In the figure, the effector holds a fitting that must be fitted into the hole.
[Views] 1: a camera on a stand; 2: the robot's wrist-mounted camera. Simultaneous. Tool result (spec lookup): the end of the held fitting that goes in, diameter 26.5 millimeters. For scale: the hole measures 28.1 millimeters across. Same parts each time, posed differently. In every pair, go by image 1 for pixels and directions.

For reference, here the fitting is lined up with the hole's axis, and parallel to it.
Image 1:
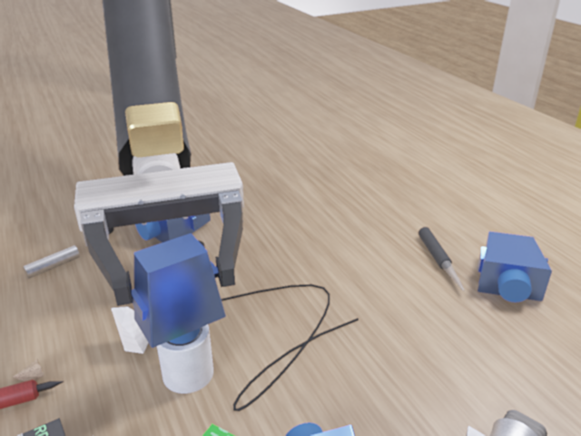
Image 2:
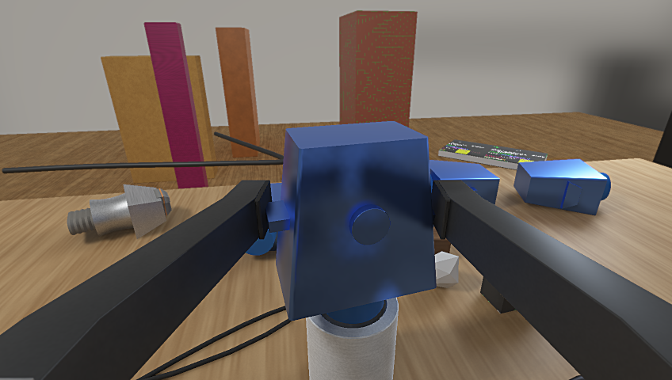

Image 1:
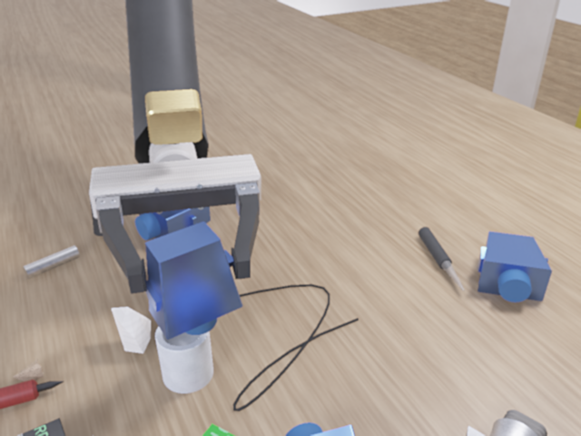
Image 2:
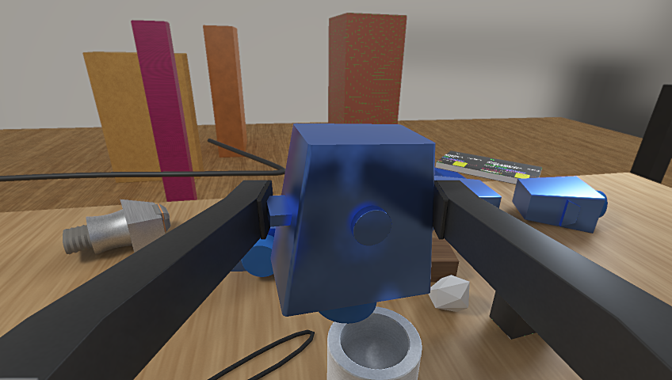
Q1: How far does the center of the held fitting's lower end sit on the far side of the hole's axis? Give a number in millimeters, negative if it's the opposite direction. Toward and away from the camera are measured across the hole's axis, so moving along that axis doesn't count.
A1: -7.4
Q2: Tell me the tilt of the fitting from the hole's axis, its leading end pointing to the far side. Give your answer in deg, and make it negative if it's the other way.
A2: 0
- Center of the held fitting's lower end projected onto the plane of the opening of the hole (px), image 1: [200, 335]

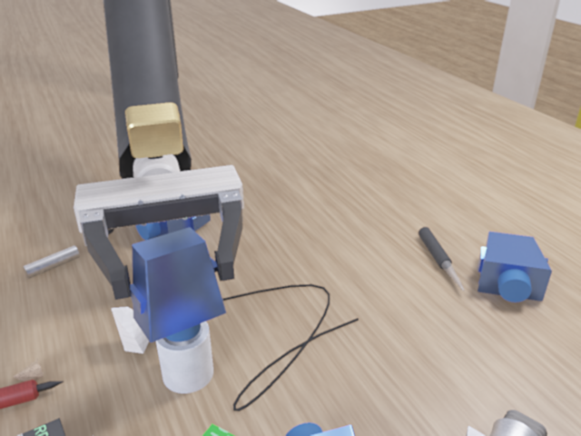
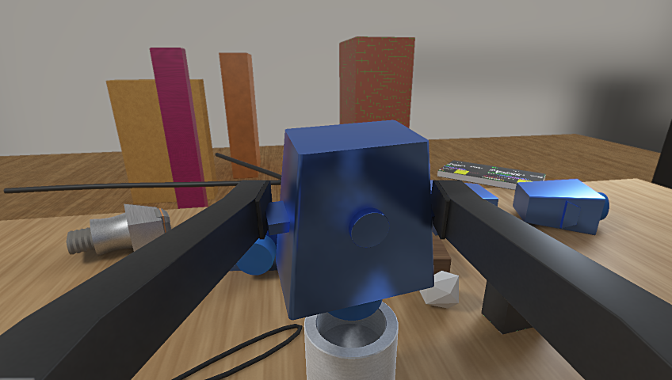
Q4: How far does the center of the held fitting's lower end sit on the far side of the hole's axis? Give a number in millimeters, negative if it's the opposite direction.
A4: -6.4
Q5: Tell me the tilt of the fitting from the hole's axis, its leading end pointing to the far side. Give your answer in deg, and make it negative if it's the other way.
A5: -7
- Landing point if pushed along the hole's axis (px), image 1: [183, 337]

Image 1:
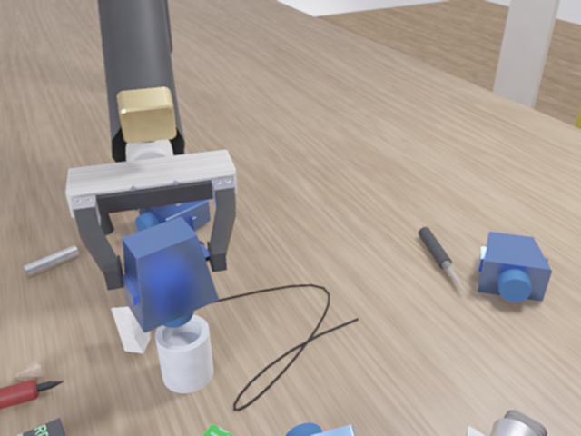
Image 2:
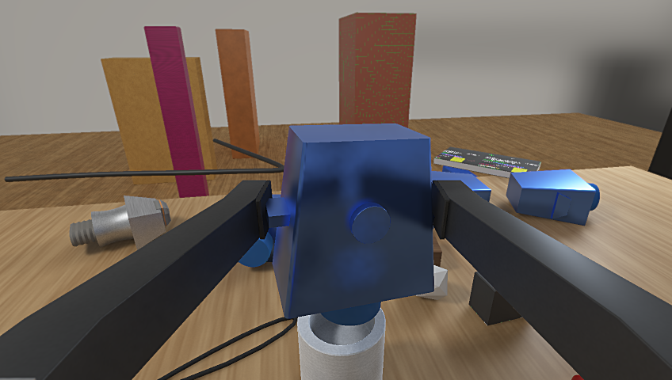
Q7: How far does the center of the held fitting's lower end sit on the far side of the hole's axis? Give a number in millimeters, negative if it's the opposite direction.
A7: 4.8
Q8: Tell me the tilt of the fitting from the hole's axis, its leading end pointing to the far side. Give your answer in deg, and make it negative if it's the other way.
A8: 2
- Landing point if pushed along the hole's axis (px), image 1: [177, 327]

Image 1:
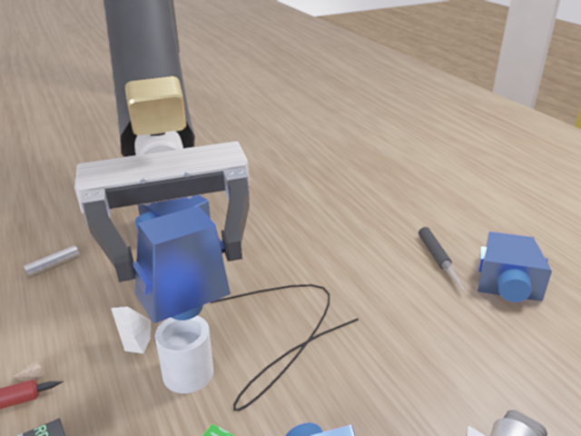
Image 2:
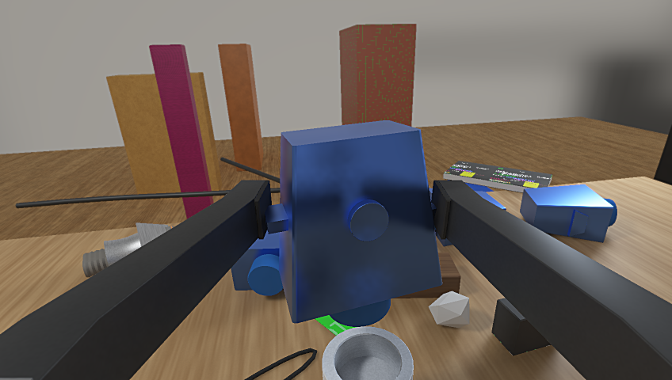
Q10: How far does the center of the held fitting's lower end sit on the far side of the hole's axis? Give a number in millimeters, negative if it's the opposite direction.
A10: -4.0
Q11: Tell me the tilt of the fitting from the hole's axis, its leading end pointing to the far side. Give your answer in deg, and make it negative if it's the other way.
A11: 2
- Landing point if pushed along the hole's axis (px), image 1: [187, 334]

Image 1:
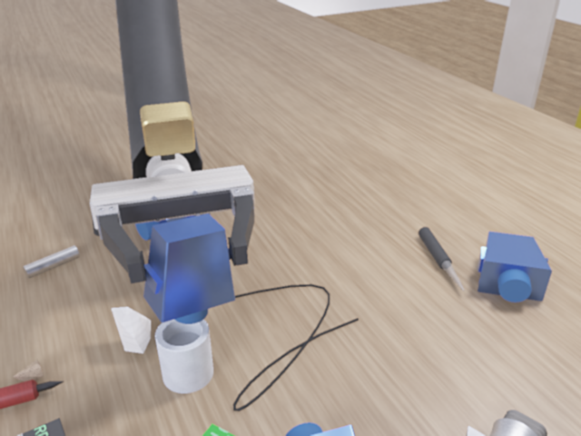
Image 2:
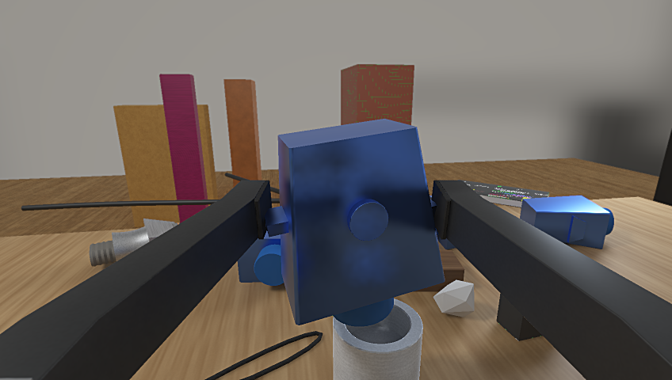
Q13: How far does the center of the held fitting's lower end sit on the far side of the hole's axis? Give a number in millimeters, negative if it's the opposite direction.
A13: 5.4
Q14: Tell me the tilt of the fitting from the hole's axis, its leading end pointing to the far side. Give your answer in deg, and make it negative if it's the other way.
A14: -4
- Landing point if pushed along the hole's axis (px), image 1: [191, 324]
